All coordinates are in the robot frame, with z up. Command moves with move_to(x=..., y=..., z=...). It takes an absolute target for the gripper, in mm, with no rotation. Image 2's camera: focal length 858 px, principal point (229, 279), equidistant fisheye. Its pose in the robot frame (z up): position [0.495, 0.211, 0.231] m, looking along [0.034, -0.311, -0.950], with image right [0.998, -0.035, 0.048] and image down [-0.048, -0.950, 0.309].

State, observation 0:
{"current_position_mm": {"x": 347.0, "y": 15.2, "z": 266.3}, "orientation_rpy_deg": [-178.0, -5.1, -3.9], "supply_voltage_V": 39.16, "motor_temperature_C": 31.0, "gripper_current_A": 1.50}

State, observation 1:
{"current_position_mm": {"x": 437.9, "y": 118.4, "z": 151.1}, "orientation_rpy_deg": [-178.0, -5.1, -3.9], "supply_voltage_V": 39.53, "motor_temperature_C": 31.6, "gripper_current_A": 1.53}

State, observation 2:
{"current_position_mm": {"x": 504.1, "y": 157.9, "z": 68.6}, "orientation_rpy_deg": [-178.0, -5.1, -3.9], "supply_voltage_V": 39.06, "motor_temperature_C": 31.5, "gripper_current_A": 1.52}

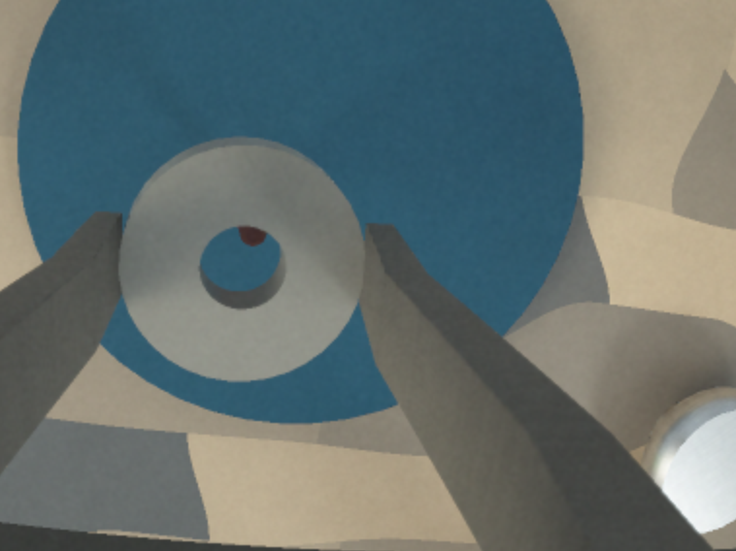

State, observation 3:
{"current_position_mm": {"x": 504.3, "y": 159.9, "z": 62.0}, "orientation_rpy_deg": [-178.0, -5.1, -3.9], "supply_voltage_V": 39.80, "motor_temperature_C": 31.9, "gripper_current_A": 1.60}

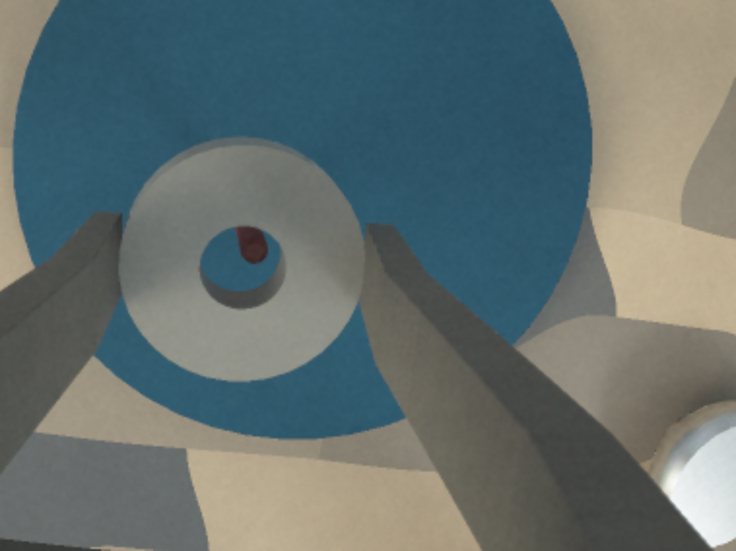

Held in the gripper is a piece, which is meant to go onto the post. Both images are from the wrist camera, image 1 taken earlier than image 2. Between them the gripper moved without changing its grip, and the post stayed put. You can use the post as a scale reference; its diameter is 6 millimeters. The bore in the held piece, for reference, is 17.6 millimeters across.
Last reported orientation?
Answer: [-178.0, -5.1, -3.9]

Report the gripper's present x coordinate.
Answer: 504.3 mm
